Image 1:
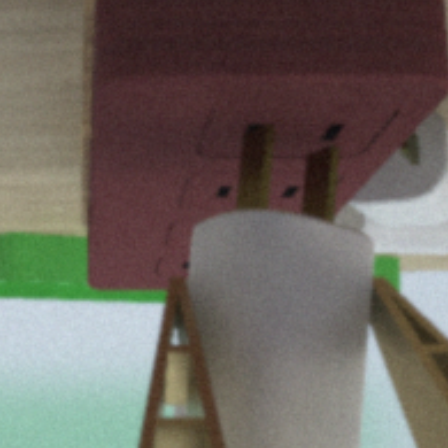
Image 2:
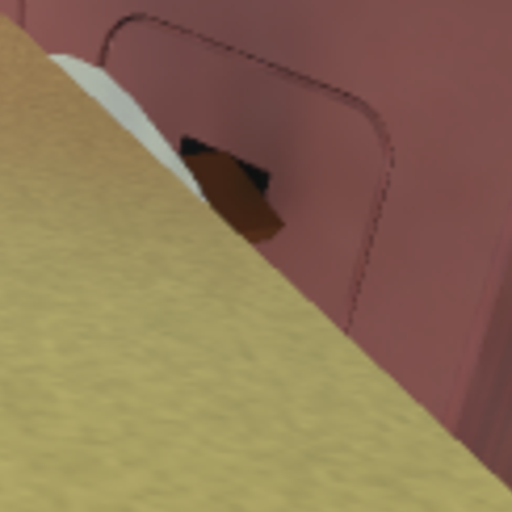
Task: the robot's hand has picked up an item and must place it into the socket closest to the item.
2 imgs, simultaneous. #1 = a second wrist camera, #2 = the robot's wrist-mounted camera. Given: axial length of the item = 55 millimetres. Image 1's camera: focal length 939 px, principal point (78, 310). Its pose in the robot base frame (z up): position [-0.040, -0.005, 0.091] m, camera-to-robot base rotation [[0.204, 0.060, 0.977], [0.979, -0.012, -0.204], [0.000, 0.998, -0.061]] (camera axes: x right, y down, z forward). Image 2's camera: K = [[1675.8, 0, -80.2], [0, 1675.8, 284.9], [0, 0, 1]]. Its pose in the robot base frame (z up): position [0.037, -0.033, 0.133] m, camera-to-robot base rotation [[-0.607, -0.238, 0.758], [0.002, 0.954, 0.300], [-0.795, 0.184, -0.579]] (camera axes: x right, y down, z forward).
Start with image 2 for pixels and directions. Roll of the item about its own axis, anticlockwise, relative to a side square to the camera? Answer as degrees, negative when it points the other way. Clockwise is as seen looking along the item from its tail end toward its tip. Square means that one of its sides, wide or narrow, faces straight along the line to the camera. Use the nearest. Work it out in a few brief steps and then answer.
Across its tip, its midline runs from (166, 223) to (221, 295)
Square to the camera, that would run from (185, 212) to (202, 306)
So it's rolled about 32° anticlockwise
So: 32

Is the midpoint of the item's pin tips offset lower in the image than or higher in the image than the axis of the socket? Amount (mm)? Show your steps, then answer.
Tip at (193, 259), socket at (203, 256)
Gap along the axis ≈ 1.0 mm
Pushed straight in, it lands at (203, 255)
Its miss has a component of 1.2 px toward the top of the picture
Scale that way ≈ 15.05 px/mm
Offset = 1.2 / 15.05 = 0.1 mm
So: higher, 0.1 mm

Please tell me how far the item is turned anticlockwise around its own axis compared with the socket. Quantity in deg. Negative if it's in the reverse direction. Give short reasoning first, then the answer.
Across its tip, its midline runs from (166, 223) to (221, 295)
Matched to the socket, that would run from (157, 240) to (231, 278)
So it's rolled about 26° clockwise
So: -26

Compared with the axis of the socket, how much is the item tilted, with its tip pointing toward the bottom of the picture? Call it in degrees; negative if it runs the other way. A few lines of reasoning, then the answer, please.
Tip at (193, 259)
10 mm back along its center line: (98, 276)
If it were straight, that would be at (96, 295)
The difference has a component of 17.6 px toward the top of the picture
At about 16.14 px/mm, that's 17.6 / 16.14 = 1.1 mm
Its tail end leans asin(1.1 / 10) = 6° that way, so its tip points toward the bottom of the picture
So: 6

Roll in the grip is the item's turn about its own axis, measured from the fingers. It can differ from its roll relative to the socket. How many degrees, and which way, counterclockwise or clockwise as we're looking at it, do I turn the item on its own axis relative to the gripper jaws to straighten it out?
26 degrees counterclockwise

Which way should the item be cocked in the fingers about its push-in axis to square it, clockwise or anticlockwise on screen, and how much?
anticlockwise, 26°
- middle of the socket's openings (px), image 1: (292, 133)
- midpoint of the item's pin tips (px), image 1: (291, 139)
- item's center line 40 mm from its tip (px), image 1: (268, 389)
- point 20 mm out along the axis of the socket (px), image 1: (297, 255)
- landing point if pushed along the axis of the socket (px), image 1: (291, 133)

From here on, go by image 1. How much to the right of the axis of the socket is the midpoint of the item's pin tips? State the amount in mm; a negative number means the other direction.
-0.1

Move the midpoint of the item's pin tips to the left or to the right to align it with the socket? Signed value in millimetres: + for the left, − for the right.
-0.1
